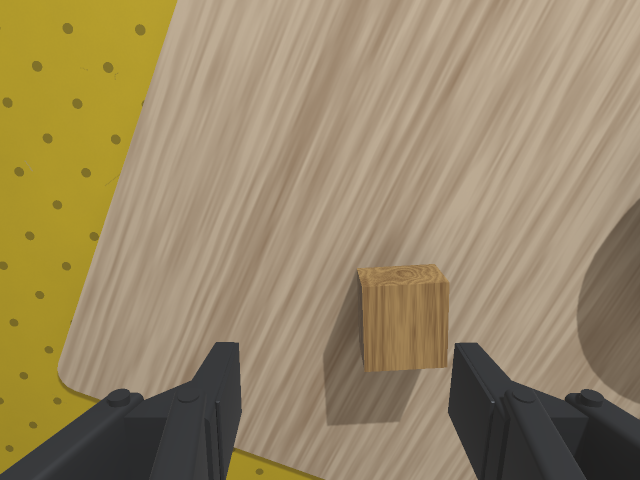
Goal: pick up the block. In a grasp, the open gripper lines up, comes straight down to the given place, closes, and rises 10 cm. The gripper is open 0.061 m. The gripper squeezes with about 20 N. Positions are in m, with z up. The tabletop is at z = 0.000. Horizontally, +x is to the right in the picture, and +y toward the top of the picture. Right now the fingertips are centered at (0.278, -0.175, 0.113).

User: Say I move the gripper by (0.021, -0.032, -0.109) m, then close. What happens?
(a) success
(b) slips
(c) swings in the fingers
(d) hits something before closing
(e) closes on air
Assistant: d
